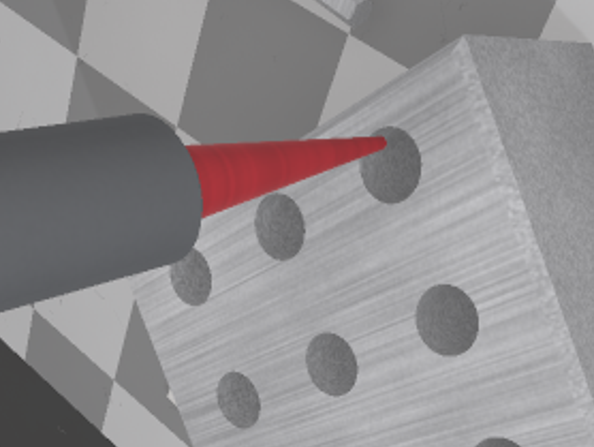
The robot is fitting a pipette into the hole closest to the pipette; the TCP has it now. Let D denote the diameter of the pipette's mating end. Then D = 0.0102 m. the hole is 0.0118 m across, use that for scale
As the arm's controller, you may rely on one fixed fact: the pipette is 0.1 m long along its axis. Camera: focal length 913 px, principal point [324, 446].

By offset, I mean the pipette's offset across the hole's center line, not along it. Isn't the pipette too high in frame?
Yes
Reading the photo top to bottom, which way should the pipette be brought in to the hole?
Toward the bottom
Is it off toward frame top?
Yes
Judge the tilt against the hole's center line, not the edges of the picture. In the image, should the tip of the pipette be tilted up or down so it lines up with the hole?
down
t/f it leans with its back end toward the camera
false
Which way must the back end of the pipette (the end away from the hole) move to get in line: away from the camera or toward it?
Toward it
